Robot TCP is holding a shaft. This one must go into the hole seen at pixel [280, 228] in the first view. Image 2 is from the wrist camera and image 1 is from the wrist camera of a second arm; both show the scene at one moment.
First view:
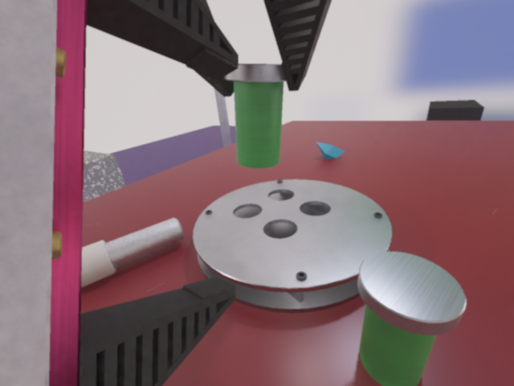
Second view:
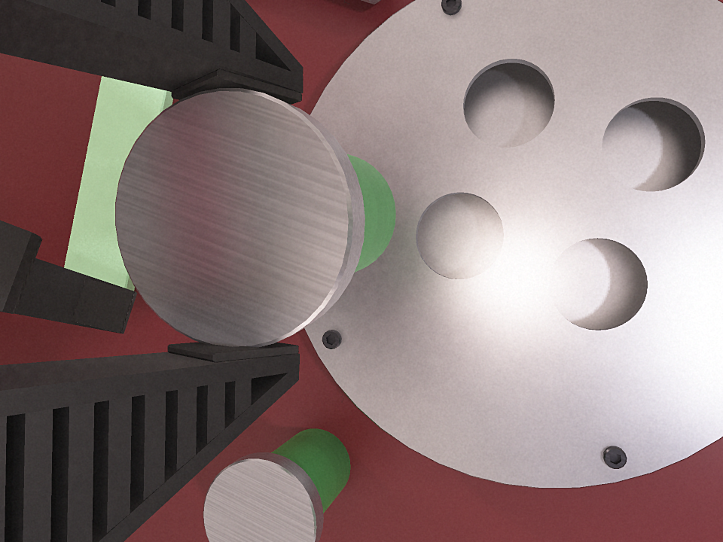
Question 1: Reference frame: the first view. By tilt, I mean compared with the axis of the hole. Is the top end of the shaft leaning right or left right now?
Right

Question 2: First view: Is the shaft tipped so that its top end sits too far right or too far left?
right

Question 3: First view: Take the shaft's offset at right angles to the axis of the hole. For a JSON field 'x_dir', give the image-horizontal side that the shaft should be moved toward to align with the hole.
right

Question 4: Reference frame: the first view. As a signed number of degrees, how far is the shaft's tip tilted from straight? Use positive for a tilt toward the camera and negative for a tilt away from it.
-3°

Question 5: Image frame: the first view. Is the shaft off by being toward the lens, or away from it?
Toward the lens, 17.9 mm.

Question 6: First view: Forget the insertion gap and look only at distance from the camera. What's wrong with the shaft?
Too close to the camera.
